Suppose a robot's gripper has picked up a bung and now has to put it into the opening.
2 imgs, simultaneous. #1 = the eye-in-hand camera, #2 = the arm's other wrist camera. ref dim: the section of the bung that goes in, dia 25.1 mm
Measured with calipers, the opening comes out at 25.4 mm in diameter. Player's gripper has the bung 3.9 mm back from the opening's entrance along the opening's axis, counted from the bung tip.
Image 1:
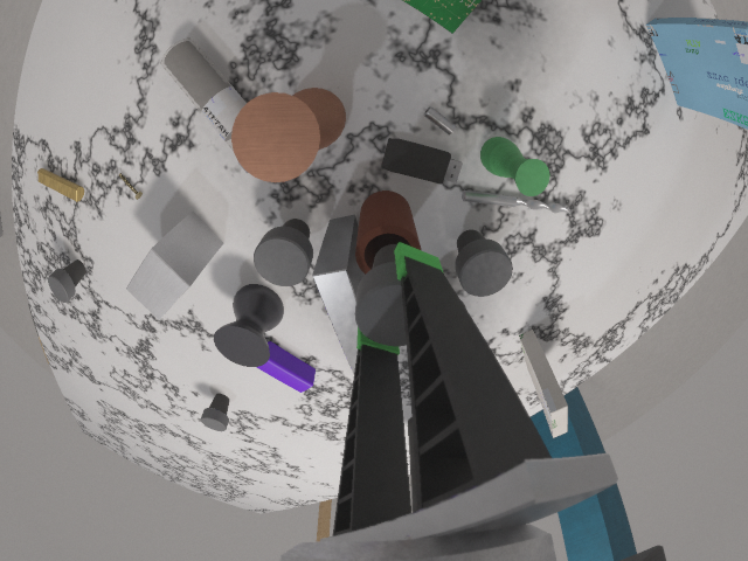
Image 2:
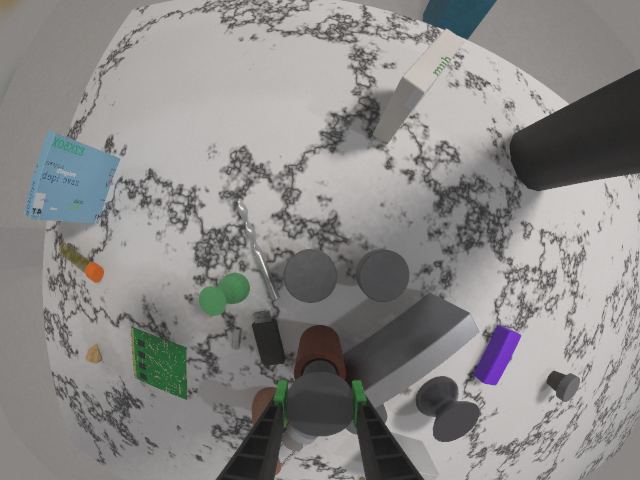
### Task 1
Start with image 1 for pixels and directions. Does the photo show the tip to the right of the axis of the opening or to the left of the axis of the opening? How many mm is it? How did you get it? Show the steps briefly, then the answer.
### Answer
Tip at [393, 261], opening at [388, 255]
Gap along the axis ≈ 3.9 mm
Pushed straight in, it lands at [393, 257]
Its miss has a component of 4.8 px right
Scale that way ≈ 1.92 px/mm
Offset = 4.8 / 1.92 = 2.5 mm
So: 2.5 mm right
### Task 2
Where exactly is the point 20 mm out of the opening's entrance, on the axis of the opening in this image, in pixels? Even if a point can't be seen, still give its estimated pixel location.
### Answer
[390, 277]
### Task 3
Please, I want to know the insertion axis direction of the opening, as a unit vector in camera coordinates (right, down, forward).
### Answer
[0.01, -0.58, 0.81]
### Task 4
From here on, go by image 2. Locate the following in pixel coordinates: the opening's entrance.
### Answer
[319, 374]
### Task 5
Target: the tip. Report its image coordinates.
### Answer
[320, 373]
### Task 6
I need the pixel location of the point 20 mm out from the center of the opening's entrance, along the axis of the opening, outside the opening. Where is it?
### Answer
[319, 390]
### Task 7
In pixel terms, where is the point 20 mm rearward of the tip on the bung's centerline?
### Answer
[320, 390]
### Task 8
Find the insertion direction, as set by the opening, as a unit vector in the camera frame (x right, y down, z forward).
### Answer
[0.00, -0.01, 1.00]
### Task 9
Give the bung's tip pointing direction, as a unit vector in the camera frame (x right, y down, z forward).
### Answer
[0.00, -0.01, 1.00]
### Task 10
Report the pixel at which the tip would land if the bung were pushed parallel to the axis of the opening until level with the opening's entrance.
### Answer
[320, 370]
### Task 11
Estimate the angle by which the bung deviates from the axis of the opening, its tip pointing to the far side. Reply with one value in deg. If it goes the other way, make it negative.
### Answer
0
